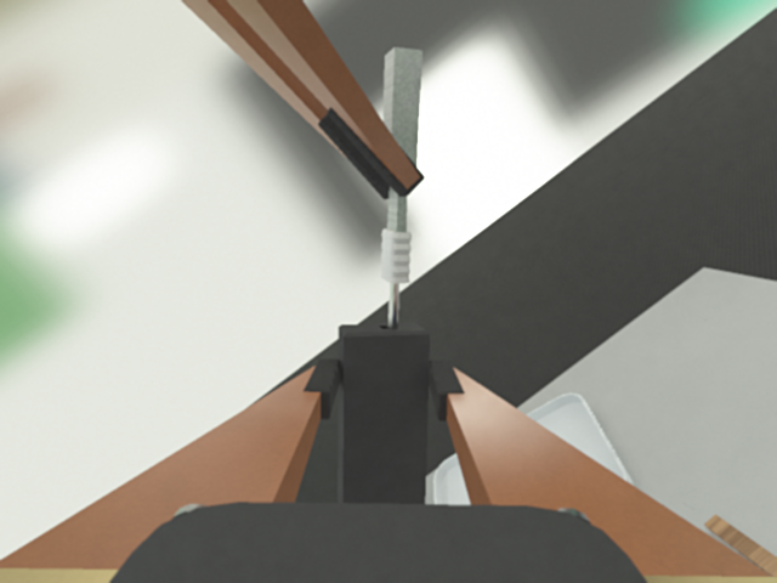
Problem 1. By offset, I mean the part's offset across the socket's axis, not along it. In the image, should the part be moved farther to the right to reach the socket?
No

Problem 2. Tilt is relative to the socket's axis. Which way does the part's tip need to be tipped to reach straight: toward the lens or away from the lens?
Toward the lens, by 4°.

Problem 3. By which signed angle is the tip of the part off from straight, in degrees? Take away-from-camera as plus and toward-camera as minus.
+4°

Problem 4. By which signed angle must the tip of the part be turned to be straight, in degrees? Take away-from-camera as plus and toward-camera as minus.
-4°
